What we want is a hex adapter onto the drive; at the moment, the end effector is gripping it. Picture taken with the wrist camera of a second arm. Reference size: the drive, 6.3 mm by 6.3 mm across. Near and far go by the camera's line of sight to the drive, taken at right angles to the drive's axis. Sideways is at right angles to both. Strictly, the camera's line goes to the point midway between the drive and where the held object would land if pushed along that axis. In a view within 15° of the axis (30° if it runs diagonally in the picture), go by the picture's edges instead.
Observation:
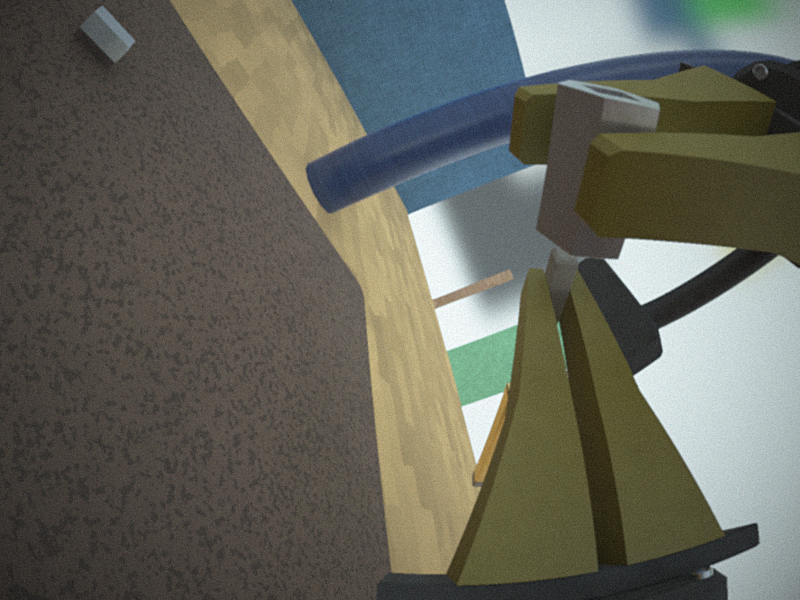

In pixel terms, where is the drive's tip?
[565, 253]
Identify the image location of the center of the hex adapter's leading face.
[581, 234]
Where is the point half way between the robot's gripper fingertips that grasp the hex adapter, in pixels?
[549, 151]
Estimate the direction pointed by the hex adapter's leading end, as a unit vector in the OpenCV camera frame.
[0.02, 0.76, 0.65]
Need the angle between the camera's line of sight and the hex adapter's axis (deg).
63°
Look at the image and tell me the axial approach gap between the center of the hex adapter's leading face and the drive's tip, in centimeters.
2.46 cm
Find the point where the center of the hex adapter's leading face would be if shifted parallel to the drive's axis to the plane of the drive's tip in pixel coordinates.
[547, 335]
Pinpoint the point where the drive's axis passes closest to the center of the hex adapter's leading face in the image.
[588, 167]
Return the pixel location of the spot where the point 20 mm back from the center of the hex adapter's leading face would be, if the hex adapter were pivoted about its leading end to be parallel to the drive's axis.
[611, 115]
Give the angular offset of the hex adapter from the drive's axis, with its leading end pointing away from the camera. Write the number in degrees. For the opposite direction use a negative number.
-4
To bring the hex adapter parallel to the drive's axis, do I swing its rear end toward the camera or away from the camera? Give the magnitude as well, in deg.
Toward, 4°
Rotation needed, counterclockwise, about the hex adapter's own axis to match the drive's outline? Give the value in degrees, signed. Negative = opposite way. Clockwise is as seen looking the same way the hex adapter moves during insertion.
1
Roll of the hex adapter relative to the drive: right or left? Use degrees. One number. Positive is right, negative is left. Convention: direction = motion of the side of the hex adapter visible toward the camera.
-1
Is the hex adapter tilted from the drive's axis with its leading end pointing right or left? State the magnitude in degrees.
Right, 1°
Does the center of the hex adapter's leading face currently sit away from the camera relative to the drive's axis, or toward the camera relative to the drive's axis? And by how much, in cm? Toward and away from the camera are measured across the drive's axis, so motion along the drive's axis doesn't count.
Toward, 2.96 cm
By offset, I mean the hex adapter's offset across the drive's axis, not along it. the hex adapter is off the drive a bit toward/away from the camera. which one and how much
toward, 29.6 mm
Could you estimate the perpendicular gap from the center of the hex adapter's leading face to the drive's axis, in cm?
2.96 cm
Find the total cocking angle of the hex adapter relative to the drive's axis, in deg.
4°
